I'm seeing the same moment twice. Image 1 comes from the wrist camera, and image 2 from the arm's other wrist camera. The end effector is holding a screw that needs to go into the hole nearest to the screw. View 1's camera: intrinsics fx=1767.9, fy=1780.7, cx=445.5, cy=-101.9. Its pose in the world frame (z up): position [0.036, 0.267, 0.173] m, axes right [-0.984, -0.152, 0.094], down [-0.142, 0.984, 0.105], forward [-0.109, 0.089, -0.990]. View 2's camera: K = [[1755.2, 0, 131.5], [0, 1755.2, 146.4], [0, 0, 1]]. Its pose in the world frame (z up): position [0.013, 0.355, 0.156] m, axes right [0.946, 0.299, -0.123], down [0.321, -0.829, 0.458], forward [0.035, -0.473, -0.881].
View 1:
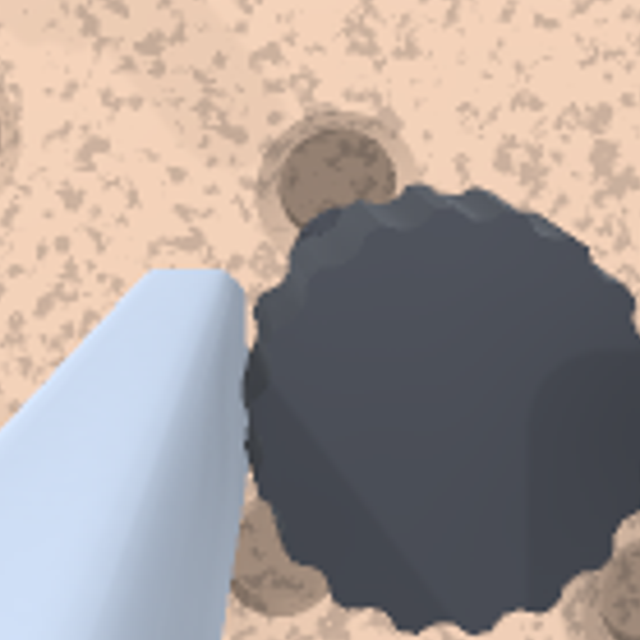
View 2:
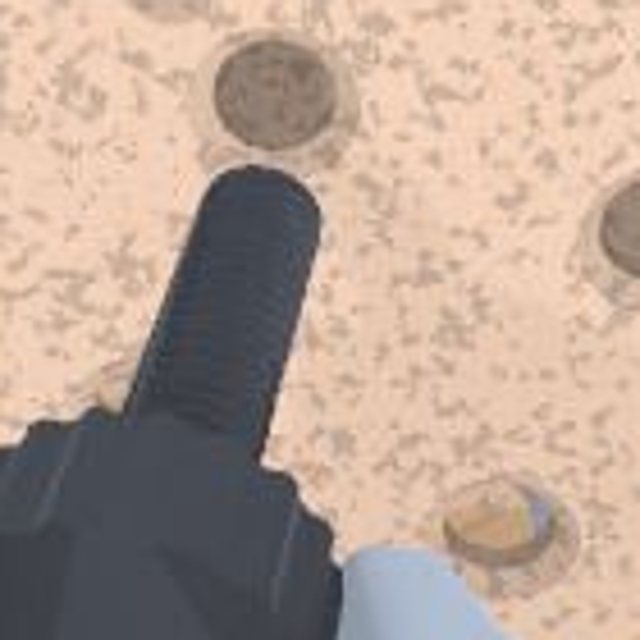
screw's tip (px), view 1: (346, 264)
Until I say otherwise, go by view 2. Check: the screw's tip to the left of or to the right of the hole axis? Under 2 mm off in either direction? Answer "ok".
ok
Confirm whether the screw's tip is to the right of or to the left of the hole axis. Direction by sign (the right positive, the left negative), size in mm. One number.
0.1
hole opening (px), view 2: (273, 106)
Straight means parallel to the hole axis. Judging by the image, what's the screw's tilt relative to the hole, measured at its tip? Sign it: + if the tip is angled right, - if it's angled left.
6°
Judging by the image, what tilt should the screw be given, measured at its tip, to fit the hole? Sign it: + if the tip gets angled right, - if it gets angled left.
-6°
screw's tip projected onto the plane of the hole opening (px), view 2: (274, 102)
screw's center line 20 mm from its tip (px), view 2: (194, 425)
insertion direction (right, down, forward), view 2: [0.12, -0.46, 0.88]
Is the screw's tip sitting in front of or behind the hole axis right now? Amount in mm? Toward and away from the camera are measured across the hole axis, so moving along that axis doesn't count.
0.3 mm in front
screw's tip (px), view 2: (261, 214)
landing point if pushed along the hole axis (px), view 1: (338, 197)
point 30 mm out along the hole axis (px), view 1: (356, 332)
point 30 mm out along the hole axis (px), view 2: (245, 341)
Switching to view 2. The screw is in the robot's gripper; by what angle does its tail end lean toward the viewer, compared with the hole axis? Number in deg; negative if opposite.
-6
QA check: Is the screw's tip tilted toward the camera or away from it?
The tip is tilted 6° toward the camera.
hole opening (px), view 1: (338, 192)
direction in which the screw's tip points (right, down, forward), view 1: [-0.20, 0.01, 0.98]
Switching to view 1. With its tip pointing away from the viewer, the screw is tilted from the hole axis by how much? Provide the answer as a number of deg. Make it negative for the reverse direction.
6
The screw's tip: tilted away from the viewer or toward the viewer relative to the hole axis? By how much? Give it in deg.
6 degrees away
